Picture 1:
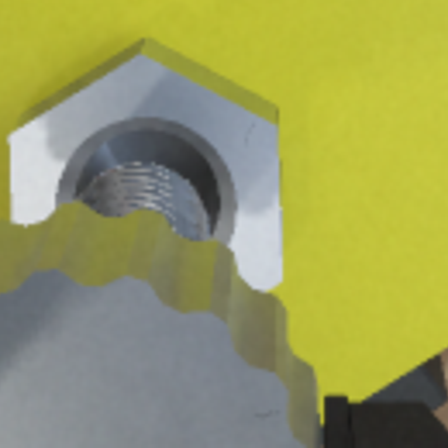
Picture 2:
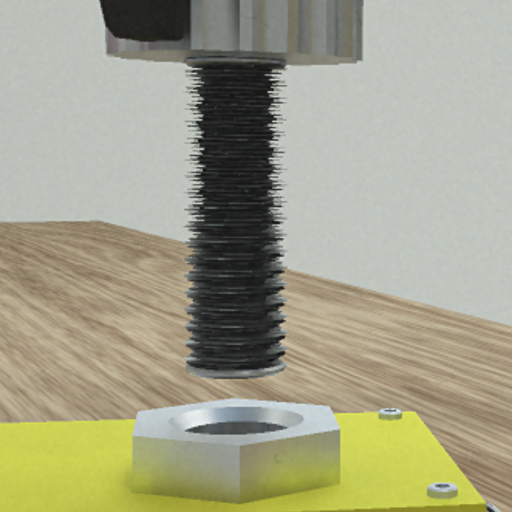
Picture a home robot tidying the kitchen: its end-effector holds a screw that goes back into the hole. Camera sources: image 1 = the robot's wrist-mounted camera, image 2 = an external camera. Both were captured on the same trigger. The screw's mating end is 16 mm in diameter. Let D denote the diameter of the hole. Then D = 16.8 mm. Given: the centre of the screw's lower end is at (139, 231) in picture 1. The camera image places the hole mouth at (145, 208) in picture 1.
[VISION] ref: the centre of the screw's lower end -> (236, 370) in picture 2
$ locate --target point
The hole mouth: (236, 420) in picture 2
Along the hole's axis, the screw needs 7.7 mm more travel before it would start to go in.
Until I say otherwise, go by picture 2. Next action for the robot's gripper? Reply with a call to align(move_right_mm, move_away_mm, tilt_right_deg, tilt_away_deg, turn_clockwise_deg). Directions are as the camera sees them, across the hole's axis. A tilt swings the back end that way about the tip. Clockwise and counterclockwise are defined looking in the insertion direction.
align(0.1, 0.0, 0, 0, 0)

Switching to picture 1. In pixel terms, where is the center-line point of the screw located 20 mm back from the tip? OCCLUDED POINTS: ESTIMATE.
(122, 302)

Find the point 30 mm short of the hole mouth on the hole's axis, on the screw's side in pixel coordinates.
(120, 312)

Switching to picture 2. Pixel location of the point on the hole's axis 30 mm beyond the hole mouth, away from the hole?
(236, 227)

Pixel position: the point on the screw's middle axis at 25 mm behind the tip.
(236, 209)

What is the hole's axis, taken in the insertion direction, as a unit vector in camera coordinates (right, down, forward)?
[-0.01, 1.00, 0.08]

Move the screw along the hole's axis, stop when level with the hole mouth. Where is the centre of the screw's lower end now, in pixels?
(236, 420)

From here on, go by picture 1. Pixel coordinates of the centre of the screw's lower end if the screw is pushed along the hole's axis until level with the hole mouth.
(145, 207)

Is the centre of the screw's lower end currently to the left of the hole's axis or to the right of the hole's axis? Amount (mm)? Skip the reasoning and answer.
0 mm
